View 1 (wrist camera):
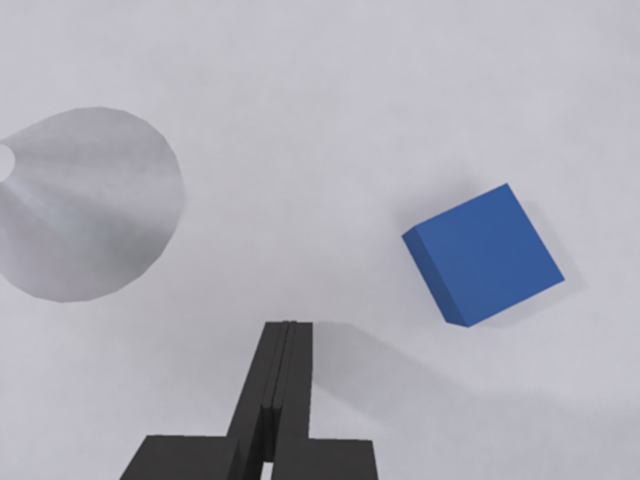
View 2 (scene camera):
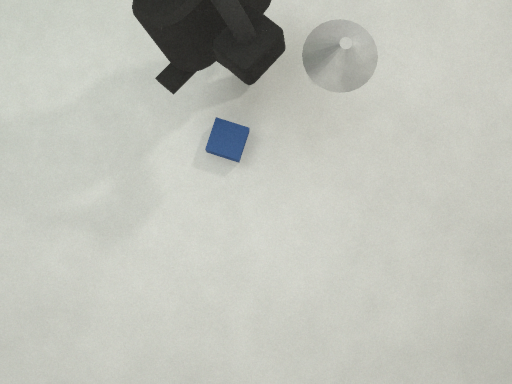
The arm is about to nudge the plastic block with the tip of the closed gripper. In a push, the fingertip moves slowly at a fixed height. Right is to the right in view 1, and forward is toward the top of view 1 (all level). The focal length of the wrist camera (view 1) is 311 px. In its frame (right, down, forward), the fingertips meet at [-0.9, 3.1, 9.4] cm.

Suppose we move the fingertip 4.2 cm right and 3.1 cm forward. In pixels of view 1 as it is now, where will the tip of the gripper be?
[423, 240]

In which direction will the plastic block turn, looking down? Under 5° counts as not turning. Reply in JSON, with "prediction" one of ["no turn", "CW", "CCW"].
{"prediction": "CW"}
